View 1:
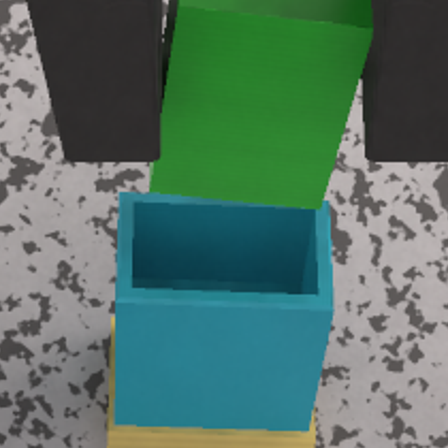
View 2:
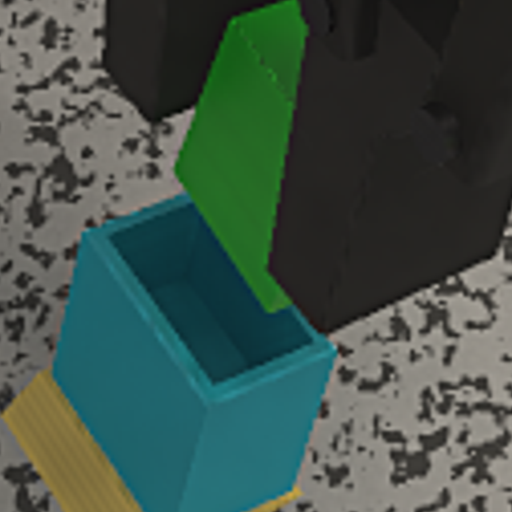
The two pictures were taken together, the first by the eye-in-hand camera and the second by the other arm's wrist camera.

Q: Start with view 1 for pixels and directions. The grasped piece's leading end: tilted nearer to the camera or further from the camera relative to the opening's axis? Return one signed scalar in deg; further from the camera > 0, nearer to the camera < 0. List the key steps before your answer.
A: If it were straight, the grasped piece would be seen about 43° from end-on
It's seen about 45° from end-on
Its rear end leans 45 - 43 = 2° further from the camera, so its leading end points nearer to the camera
Answer: -2

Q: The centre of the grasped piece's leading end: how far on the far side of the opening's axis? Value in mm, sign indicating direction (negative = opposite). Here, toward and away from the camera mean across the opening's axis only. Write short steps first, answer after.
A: View 1: leading end at (234, 166), opening at (225, 247)
View 2: leading end at (260, 225), opening at (209, 288)
Let g be the gap along the axis, d the offset away from view 1's camera, and s the offset to the right in view 1
s ≈ 0.1 mm
In view 1 it looks 8.0 mm out along the axis: 0.64 g + 0.76 d = 8.0
In view 2 it looks 3.0 mm across the axis (right is positive): 0.77 d + 0.64 s = 3.0
Solving: g = 8.0 mm, d = 3.8 mm
Answer: 3.8
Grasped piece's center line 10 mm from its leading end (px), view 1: (251, 90)
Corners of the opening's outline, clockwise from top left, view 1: (133, 201), (315, 209), (318, 295), (131, 288)
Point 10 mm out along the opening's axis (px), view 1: (231, 180)
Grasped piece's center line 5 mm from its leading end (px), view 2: (274, 194)
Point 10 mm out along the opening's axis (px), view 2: (228, 220)
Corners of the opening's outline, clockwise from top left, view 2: (106, 235), (205, 196), (314, 342), (213, 386)
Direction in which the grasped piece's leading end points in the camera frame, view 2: [-0.26, 0.68, 0.68]
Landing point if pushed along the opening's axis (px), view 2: (245, 278)
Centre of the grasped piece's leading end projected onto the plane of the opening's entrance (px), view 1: (229, 219)
